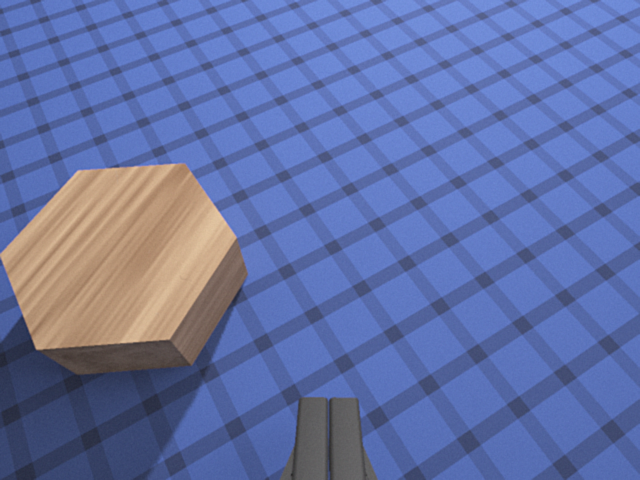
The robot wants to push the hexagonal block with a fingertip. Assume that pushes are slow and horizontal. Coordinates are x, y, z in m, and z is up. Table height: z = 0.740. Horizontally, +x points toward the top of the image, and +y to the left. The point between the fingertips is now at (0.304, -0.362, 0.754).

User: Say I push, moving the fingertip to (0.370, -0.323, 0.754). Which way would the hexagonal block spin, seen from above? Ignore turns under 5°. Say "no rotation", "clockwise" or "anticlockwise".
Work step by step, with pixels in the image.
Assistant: The push goes from (328, 409) to (220, 222).
In the image, it goes mostly up.
The center of mass is at (133, 265).
The push's line passes right of the center of mass.
Pushing up, right of the center of mass, turns it counterclockwise.
Answer: anticlockwise

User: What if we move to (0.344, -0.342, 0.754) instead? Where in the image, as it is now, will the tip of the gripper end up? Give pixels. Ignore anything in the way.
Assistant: (268, 285)

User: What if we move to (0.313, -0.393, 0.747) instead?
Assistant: (427, 383)

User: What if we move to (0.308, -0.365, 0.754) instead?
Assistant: (340, 395)

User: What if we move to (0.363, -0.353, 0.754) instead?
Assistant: (302, 238)

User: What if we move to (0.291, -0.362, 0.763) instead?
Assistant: (329, 455)
